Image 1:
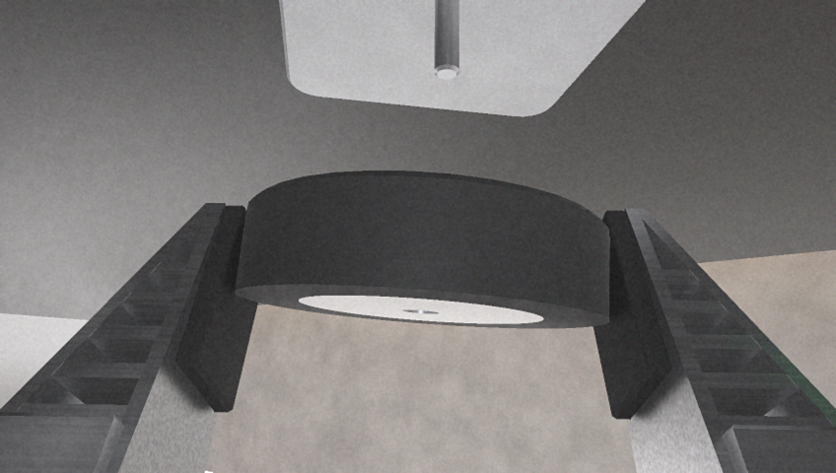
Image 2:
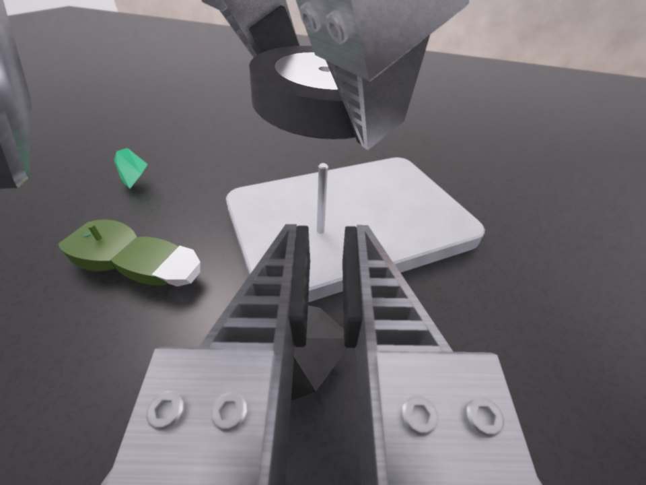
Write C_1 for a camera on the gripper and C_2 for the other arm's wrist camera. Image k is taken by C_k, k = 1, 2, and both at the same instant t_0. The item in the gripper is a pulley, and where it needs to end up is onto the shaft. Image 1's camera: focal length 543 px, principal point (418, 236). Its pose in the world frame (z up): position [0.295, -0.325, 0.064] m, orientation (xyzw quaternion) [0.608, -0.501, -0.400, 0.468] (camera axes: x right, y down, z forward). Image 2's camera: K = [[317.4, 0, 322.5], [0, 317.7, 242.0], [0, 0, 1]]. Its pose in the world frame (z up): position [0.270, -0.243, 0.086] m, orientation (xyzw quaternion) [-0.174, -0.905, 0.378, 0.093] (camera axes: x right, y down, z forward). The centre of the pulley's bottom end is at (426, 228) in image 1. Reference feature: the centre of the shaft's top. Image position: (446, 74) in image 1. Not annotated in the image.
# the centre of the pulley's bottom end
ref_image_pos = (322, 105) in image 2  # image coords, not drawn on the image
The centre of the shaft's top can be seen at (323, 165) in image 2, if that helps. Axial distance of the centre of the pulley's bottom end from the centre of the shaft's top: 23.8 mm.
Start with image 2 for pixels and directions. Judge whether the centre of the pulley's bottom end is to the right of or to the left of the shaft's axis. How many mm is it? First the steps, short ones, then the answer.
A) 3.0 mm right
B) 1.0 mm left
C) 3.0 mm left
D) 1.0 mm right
Leading end at (322, 105), shaft at (323, 165)
Gap along the axis ≈ 23.8 mm
Pushed straight on, it lands at (320, 170)
Its miss has a component of 2.6 px to the left
Scale that way ≈ 2.65 px/mm
Offset = 2.6 / 2.65 = 1.0 mm
So: B
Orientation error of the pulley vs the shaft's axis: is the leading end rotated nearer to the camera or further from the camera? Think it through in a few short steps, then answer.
If it were straight, the pulley would be seen about 69° from end-on
It's seen about 67° from end-on
Its back end leans 69 - 67 = 2° nearer to the camera, so its leading end points further from the camera
So: Further
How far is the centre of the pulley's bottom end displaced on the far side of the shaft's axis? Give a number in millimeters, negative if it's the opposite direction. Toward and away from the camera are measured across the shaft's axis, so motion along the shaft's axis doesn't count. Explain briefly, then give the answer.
Image 2: leading end at (322, 105), shaft at (323, 165)
Image 1: leading end at (426, 228), shaft at (446, 74)
Let g be the gap along the axis, d the offset away from image 2's camera, and s the offset to the right in image 2
s ≈ -1.0 mm
In image 2 it looks 18.6 mm out along the axis: 0.86 g + 0.51 d = 18.6
In image 1 it looks -2.5 mm across the axis (right is positive): 0.8 d - 0.6 s = -2.5
Solving: g = 23.9 mm, d = -3.9 mm
So: -3.9
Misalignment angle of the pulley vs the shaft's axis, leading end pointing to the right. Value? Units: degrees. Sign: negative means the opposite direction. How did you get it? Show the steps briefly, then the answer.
Leading end at (322, 105)
10 mm back along its center line: (325, 71)
If it were straight, that would be at (324, 71)
The difference has a component of 1.7 px to the right
At about 3.35 px/mm, that's 1.7 / 3.35 = 0.5 mm
Its back end leans asin(0.5 / 10) = 3° that way, so its leading end points to the left
So: -3
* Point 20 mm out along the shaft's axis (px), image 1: (446, 206)
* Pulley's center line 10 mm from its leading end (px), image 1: (421, 305)
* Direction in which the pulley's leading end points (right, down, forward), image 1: [0.08, -0.97, 0.22]
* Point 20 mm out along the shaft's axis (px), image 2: (325, 112)
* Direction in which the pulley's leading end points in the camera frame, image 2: [-0.09, 0.69, 0.72]
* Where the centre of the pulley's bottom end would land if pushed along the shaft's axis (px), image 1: (429, 62)
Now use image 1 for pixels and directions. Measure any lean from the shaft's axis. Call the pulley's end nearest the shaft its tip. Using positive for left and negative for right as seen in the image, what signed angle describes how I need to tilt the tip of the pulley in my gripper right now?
3°
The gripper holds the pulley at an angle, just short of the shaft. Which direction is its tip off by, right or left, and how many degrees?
Right, 3 degrees
